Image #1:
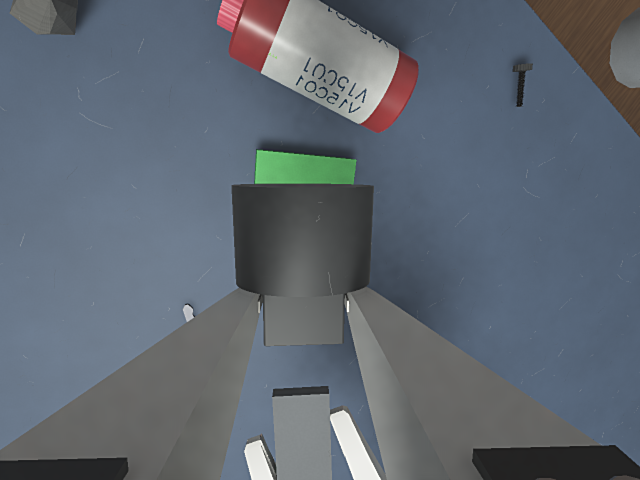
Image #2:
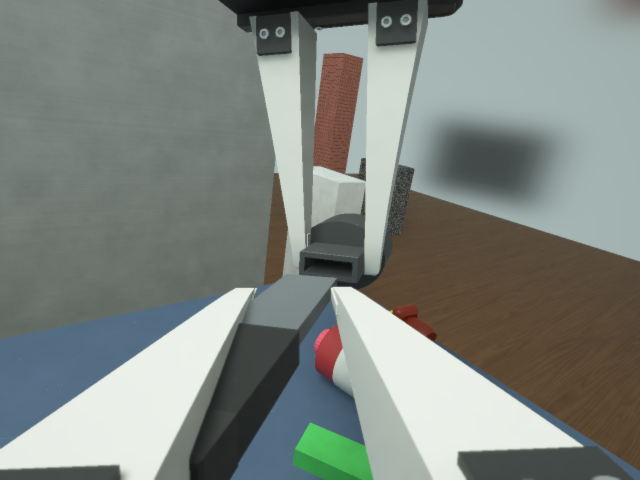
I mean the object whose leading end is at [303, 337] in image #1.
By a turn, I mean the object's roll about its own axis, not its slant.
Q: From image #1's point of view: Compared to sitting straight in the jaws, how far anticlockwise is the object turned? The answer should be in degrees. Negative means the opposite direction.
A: 2
